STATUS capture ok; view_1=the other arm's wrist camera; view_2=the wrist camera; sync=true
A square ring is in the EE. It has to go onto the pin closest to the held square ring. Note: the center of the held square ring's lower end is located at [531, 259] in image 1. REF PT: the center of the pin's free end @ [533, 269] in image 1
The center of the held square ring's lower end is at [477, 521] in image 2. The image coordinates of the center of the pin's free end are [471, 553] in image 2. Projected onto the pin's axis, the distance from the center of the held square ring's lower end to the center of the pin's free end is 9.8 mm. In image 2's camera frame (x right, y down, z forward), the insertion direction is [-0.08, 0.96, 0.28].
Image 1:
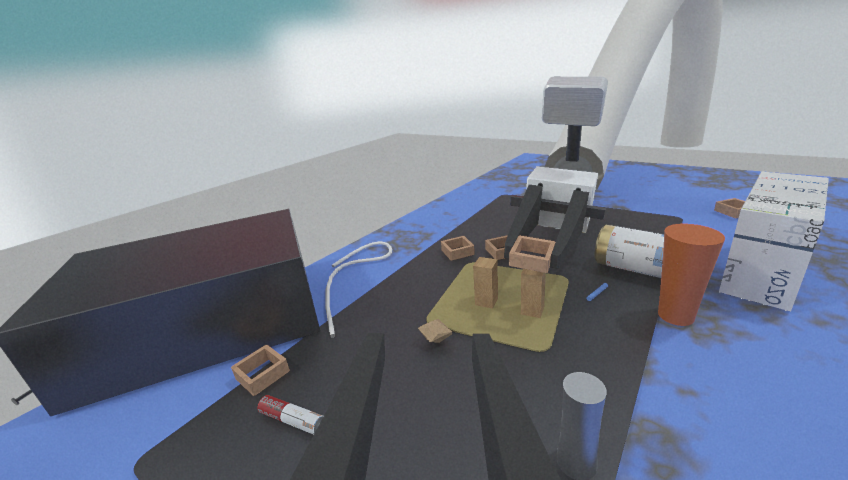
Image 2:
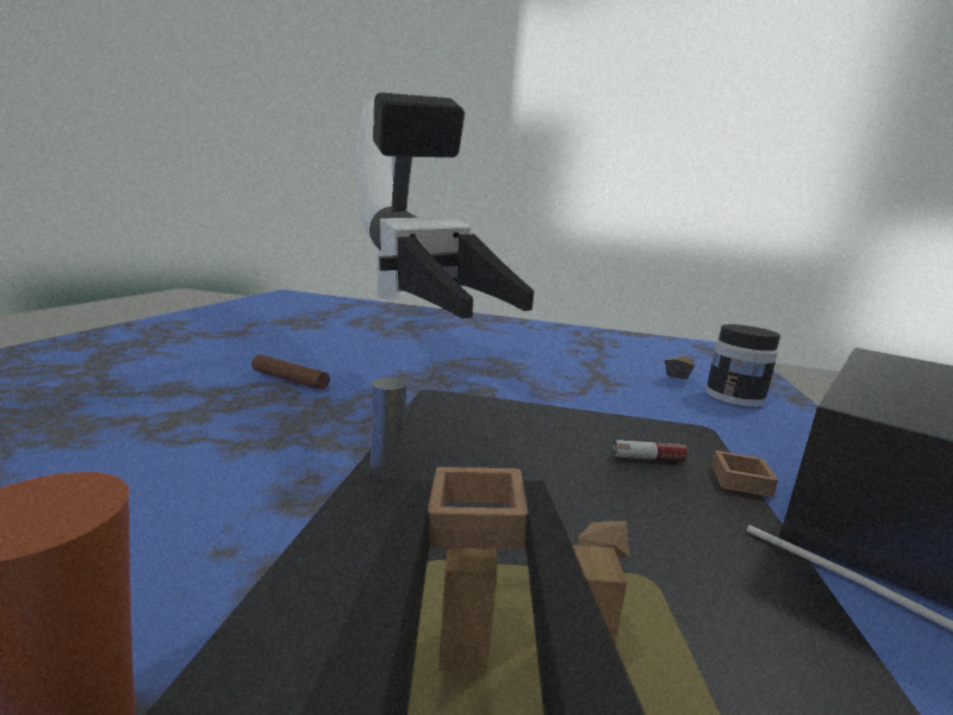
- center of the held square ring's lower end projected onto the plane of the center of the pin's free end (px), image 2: [475, 548]
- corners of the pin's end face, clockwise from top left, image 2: [448, 536], [495, 539], [497, 573], [445, 569]
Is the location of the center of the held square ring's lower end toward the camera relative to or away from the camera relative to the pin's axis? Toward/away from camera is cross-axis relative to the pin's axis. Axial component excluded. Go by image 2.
away
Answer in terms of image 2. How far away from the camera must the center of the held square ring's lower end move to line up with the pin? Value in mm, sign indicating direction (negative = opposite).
-2.6
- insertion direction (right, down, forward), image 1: [0.09, 0.90, 0.42]
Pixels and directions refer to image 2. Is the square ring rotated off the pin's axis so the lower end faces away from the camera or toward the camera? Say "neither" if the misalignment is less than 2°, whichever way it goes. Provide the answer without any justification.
toward
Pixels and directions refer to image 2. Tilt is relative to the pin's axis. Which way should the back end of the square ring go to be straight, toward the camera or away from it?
Toward the camera, by 3°.
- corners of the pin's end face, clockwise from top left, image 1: [525, 263], [545, 266], [542, 276], [521, 273]
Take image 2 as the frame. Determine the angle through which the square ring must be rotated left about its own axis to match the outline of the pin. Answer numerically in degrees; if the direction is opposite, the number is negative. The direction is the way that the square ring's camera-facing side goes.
0
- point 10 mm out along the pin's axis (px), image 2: [474, 525]
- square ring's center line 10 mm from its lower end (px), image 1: [532, 248]
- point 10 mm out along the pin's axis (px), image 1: [534, 258]
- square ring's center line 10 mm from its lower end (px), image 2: [478, 491]
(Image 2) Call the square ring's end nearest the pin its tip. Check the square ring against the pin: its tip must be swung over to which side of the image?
Left
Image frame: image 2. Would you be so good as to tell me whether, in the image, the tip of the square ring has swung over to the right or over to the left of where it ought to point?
It has swung 3° over to the right.
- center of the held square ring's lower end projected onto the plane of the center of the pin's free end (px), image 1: [531, 271]
